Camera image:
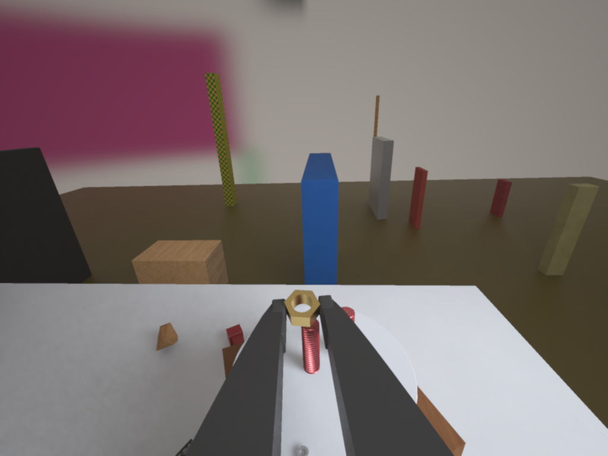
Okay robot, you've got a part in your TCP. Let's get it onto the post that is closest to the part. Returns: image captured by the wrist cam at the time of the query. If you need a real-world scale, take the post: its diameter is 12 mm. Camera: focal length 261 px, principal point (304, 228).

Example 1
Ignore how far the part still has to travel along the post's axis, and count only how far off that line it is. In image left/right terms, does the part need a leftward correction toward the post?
No
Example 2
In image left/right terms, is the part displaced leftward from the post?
Yes
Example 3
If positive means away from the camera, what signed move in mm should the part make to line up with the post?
-1.4 mm
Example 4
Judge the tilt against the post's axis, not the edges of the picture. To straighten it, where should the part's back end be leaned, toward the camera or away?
It should be leaned away from the camera.
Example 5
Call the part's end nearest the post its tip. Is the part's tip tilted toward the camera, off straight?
No.
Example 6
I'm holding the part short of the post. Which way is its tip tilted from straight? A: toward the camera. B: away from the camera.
B
